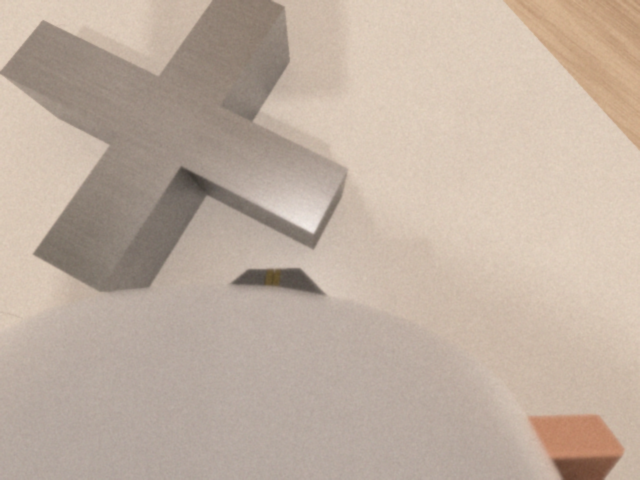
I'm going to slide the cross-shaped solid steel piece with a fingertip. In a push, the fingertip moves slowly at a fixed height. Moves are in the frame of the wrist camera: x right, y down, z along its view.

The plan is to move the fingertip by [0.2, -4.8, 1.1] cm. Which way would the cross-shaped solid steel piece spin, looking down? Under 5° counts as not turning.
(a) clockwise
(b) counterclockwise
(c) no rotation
b

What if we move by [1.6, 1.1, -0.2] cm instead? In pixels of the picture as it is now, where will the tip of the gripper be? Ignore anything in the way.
[338, 324]

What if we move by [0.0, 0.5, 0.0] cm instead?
[275, 302]

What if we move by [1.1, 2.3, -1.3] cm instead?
[317, 392]
